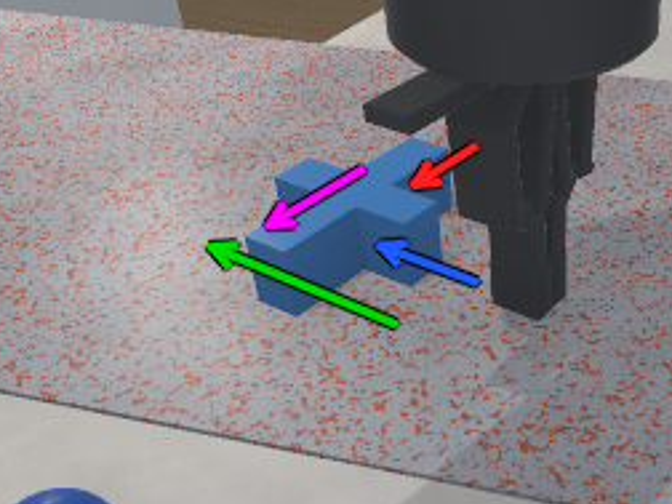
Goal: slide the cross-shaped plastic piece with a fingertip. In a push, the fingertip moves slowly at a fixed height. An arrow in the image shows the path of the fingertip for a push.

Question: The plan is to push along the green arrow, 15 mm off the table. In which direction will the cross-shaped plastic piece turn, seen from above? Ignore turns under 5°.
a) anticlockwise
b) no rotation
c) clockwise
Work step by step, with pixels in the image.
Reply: The push goes from [394, 323] to [211, 246].
In the image, it goes mostly left.
The center of mass is at [358, 220].
The push's line passes below the center of mass.
Pushing left, below the center of mass, turns it clockwise.
Answer: c
